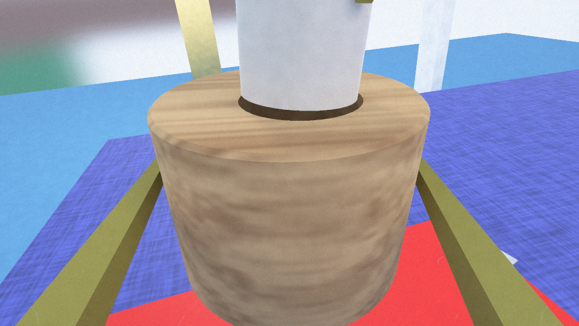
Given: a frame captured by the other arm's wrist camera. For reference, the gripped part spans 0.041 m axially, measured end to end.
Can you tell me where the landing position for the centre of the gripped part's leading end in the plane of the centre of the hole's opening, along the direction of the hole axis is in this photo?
(299, 97)
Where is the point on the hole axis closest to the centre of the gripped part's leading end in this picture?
(300, 93)
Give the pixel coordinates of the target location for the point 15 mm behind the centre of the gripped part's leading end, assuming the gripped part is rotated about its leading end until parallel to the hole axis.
(298, 42)
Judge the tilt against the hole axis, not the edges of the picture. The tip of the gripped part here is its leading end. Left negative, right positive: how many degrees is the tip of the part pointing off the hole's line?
-3.0°
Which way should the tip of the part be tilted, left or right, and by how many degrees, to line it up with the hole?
Right, 3.0 degrees
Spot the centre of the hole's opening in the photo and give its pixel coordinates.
(300, 97)
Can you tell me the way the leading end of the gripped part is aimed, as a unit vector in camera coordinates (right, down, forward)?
[-0.04, 0.89, 0.45]
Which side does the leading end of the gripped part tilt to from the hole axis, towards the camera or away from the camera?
Towards
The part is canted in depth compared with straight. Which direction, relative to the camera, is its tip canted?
Toward the camera
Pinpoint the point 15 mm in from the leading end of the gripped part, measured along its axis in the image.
(301, 42)
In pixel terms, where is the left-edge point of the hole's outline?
(239, 98)
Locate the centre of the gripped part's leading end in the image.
(299, 93)
